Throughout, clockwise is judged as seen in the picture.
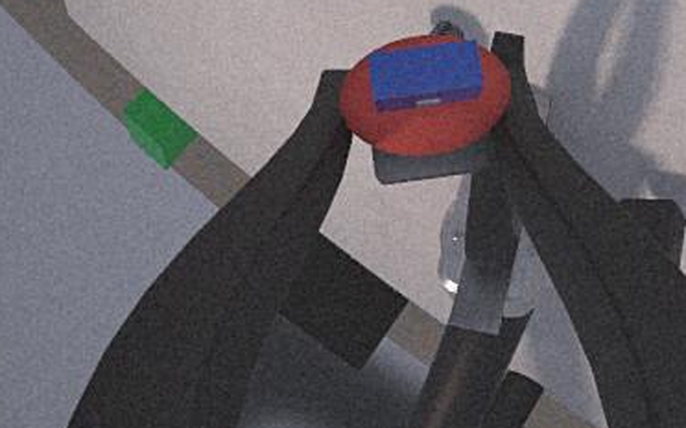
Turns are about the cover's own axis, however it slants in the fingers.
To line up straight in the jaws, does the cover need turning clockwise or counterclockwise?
Clockwise
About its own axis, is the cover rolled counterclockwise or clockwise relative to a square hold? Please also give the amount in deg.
8.0° counterclockwise
